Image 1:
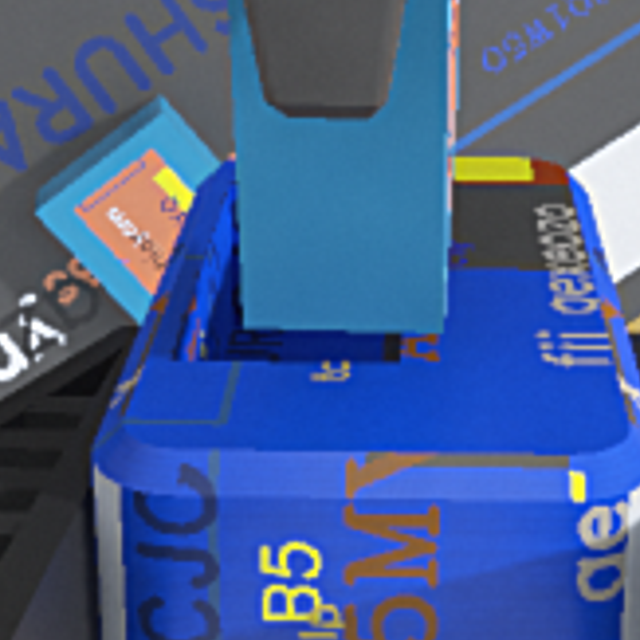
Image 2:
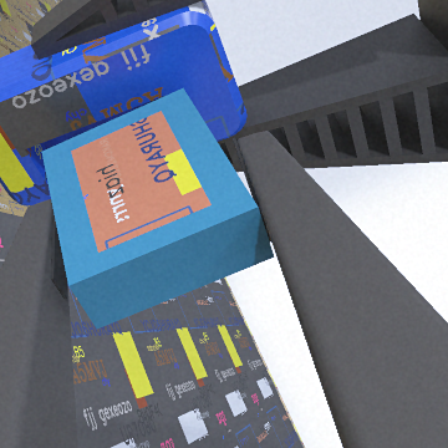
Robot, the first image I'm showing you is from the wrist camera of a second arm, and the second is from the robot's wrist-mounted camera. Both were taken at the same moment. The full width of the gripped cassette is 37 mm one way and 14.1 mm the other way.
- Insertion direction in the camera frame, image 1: [-0.01, 0.95, 0.31]
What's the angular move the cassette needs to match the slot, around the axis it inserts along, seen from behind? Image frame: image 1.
2 degrees counterclockwise
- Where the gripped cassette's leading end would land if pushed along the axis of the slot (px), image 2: x=119, y=124
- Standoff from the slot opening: 7.3 mm
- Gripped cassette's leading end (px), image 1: x=362, y=205
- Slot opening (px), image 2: x=107, y=146
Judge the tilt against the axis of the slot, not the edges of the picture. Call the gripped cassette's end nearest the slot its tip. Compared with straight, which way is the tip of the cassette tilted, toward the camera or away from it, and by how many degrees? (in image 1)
Away from the camera, 9°
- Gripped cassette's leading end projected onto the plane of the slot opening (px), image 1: x=362, y=290
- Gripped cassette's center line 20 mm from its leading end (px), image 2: x=141, y=190
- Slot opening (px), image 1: x=304, y=264
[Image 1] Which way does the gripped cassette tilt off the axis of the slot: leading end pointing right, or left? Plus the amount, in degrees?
1 degree right
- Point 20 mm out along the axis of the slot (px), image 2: x=110, y=197
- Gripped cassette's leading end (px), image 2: x=121, y=141
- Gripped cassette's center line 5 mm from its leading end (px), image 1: x=362, y=149
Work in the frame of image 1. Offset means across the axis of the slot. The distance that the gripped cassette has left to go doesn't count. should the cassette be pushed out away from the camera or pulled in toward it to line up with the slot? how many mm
pushed out away from the camera, 6.0 mm
